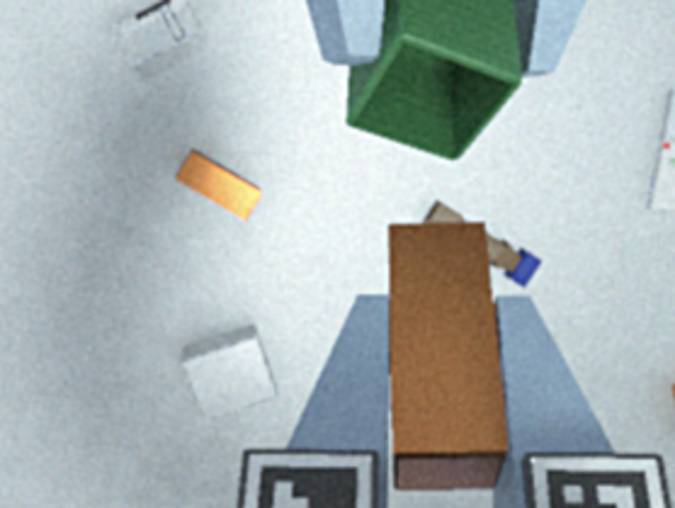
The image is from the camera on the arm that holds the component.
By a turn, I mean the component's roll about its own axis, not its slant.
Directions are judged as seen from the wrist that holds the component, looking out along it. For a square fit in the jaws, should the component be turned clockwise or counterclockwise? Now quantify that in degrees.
0.0°
